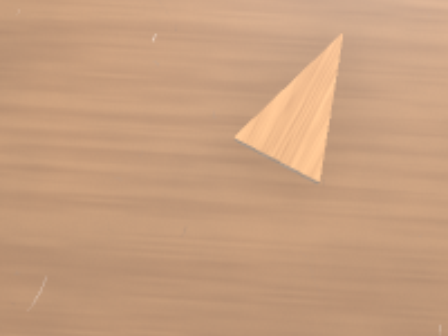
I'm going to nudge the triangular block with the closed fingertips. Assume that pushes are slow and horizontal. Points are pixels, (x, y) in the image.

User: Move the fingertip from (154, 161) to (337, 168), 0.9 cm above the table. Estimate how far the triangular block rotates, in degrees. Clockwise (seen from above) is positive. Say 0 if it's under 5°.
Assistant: -17
